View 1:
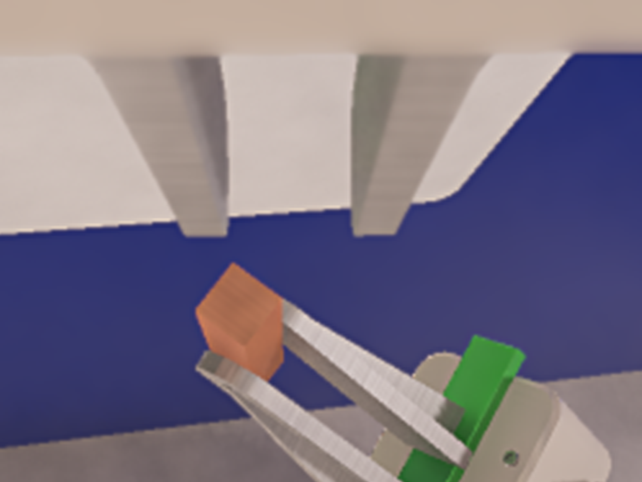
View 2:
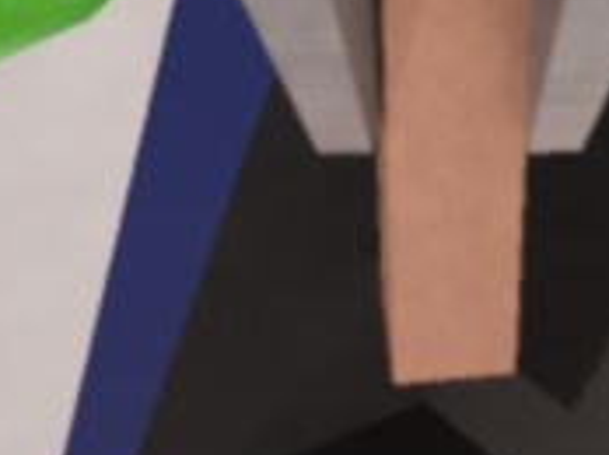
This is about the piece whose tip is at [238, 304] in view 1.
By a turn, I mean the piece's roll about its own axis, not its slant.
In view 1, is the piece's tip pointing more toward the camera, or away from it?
toward

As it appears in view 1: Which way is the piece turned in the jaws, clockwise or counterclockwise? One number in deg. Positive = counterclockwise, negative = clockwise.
-7.2
